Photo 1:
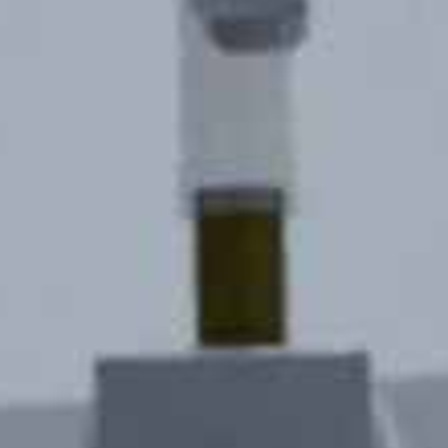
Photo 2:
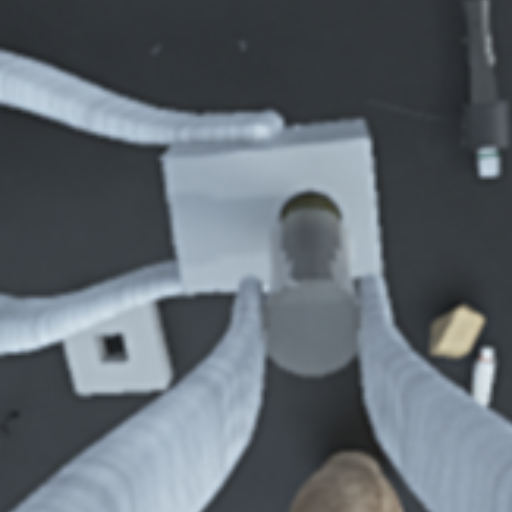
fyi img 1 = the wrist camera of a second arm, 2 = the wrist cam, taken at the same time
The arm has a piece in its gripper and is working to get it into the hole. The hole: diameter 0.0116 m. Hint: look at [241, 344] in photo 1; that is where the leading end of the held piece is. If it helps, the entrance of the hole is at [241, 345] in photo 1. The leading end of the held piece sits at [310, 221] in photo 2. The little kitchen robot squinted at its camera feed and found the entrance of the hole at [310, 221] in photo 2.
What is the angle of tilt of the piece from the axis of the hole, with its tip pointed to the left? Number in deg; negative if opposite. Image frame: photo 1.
0.0
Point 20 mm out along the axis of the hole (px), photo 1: [238, 173]
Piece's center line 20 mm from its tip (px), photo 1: [237, 172]
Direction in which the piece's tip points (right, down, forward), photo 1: [0.02, 1.00, -0.10]
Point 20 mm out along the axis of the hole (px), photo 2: [310, 258]
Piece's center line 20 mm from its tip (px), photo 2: [310, 259]
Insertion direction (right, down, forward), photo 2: [0.03, -0.19, 0.98]
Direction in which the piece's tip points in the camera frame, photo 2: [0.03, -0.19, 0.98]
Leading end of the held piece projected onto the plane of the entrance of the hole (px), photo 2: [310, 221]
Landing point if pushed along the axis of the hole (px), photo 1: [241, 345]
